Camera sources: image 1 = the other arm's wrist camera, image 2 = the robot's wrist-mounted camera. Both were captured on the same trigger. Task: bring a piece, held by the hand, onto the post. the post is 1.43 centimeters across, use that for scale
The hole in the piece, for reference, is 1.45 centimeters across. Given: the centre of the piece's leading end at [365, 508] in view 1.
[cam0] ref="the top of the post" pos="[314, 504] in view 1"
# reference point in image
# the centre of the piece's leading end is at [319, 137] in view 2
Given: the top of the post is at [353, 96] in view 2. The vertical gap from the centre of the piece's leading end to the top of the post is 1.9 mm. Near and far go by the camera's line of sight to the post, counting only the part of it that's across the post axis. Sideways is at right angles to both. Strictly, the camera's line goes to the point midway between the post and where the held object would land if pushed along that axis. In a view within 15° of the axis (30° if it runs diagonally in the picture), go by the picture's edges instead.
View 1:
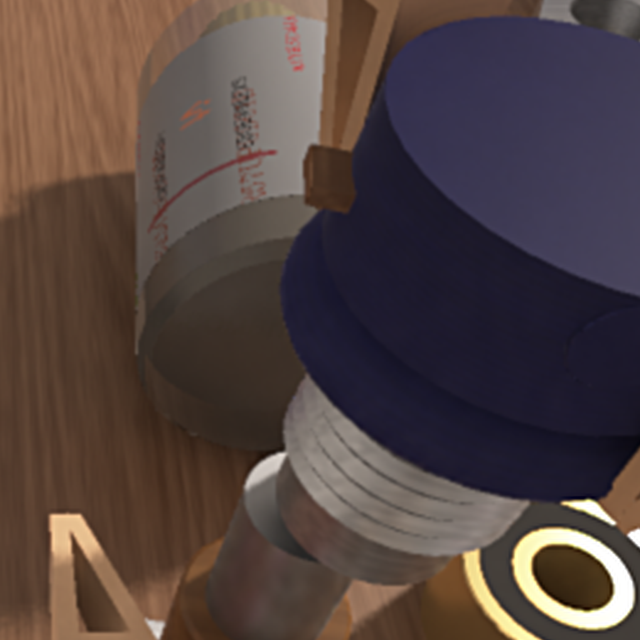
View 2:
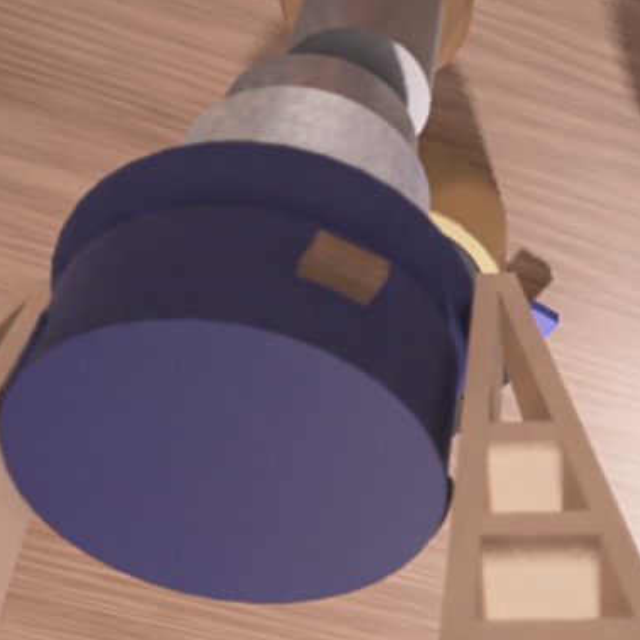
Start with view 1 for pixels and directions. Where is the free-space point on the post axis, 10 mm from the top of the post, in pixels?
[345, 441]

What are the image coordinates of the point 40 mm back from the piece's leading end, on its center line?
[603, 160]

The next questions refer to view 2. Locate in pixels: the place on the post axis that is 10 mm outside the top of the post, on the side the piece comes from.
[339, 154]

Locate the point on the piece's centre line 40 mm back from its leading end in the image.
[229, 465]

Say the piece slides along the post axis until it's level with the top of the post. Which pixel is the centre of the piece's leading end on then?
[322, 126]

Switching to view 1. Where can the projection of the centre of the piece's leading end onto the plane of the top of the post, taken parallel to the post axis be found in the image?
[359, 519]

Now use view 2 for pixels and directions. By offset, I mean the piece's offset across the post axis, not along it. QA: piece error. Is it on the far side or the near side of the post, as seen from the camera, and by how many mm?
Far side, 4.1 mm

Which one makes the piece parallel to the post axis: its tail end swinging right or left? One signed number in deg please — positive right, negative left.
0

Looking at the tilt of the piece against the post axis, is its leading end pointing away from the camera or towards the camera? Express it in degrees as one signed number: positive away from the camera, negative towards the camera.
-4

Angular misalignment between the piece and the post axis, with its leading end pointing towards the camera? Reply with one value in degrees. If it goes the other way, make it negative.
4
